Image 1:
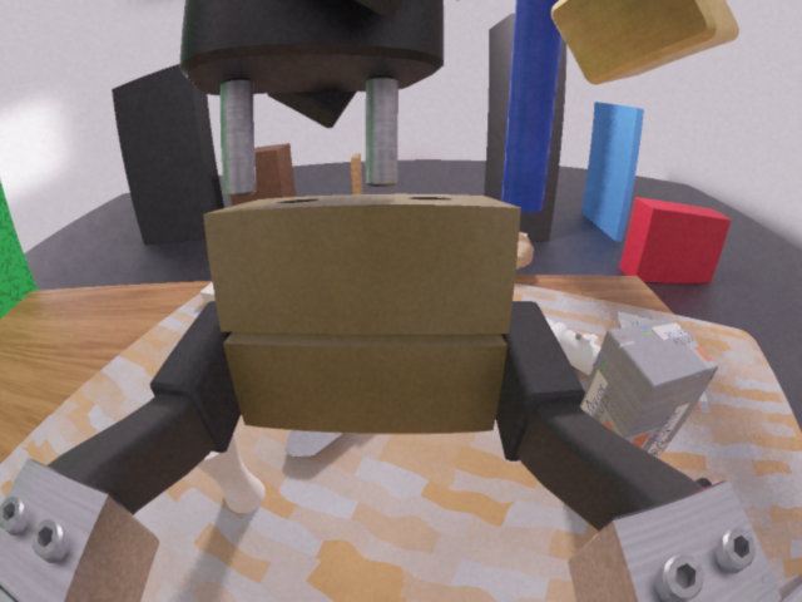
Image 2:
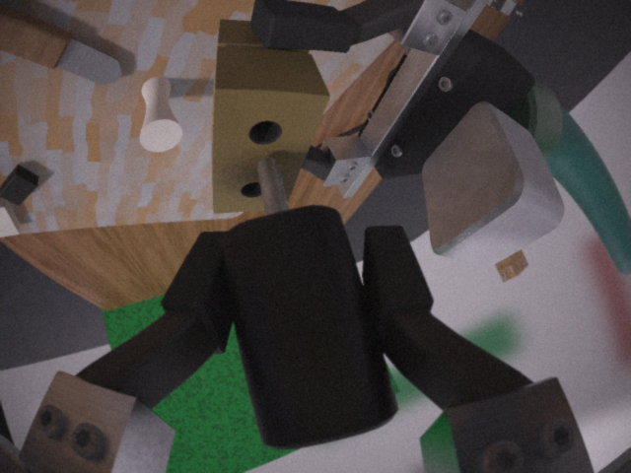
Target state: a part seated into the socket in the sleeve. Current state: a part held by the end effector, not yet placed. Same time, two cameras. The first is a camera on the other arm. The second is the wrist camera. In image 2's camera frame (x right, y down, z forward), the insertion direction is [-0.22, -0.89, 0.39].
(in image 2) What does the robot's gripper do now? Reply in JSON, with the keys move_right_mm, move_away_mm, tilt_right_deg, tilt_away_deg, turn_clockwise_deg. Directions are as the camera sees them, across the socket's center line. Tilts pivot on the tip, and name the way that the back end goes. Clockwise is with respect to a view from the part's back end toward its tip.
{"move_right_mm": -2.6, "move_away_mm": -7.1, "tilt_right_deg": -2, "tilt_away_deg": 0, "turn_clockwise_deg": 19}
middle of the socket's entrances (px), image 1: (362, 198)
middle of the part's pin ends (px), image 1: (312, 189)
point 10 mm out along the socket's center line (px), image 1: (361, 128)
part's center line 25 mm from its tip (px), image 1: (313, 10)
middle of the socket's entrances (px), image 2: (258, 164)
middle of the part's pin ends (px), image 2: (274, 187)
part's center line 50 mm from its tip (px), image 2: (329, 413)
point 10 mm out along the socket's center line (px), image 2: (264, 203)
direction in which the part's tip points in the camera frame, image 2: [-0.25, -0.89, 0.39]
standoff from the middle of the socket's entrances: 1.8 mm
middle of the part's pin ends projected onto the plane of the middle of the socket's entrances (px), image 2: (273, 181)
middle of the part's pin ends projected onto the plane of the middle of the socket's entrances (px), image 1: (312, 202)
